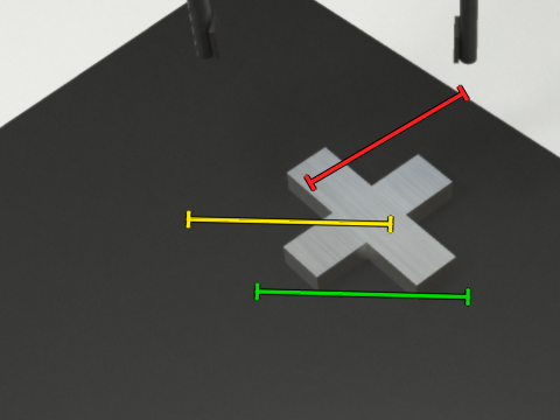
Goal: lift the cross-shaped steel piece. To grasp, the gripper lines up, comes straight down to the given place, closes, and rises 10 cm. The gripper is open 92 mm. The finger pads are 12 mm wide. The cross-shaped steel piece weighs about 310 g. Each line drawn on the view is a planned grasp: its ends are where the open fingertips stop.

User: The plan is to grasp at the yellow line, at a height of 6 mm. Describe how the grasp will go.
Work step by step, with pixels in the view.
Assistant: Open fingertips: [188, 219] and [390, 224]
Way in: a finger hits the cross-shaped steel piece at [394, 208].
Answer: A finger hits the cross-shaped steel piece on the way in.
